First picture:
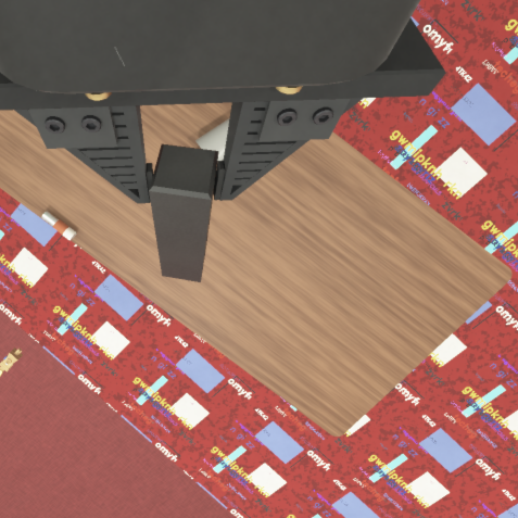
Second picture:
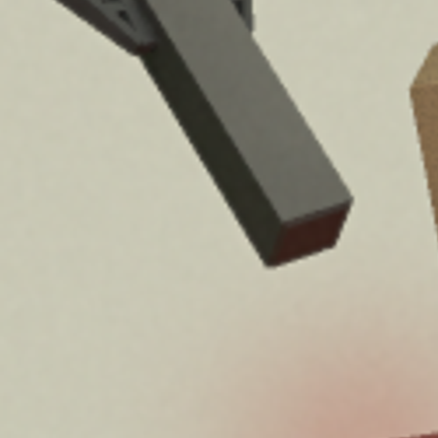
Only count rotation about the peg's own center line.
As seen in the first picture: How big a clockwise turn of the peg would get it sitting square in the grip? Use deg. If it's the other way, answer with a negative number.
-13
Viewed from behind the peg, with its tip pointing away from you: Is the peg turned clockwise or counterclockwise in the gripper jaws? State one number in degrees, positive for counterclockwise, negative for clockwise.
-13
